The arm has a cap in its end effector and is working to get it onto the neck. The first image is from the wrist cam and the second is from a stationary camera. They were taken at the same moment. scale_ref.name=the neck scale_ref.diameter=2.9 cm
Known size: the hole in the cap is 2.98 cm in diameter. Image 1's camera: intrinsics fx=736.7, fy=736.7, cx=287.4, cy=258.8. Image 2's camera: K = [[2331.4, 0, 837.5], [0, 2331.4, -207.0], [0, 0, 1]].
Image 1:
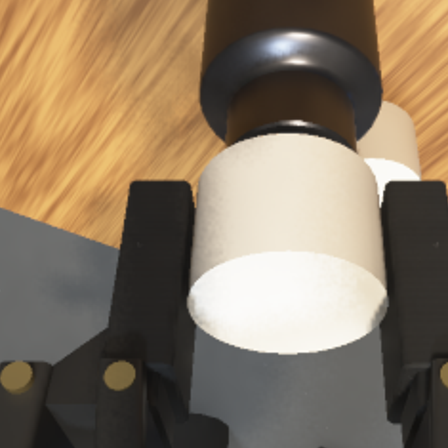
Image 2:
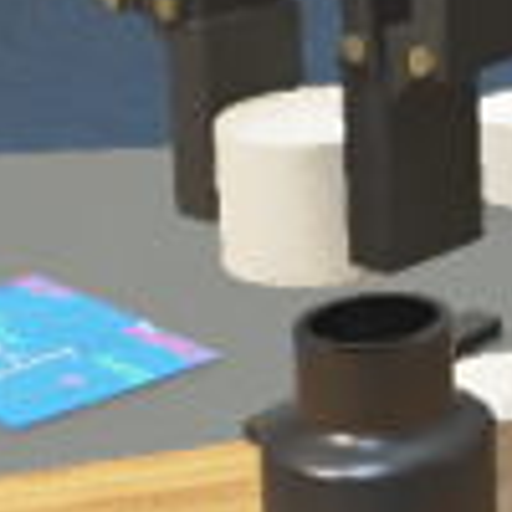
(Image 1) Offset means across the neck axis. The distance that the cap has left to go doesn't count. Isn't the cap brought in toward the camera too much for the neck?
Yes
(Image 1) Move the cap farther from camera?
Yes
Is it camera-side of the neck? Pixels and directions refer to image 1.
Yes.
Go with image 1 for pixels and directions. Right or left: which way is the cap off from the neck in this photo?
It's off to the left.
